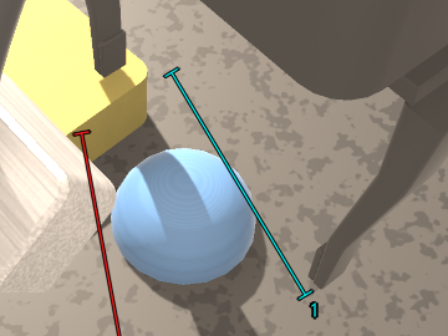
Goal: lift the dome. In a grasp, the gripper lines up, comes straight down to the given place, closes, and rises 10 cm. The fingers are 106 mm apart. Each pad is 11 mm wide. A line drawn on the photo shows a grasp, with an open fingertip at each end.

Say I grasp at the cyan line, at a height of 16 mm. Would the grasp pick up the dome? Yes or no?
No
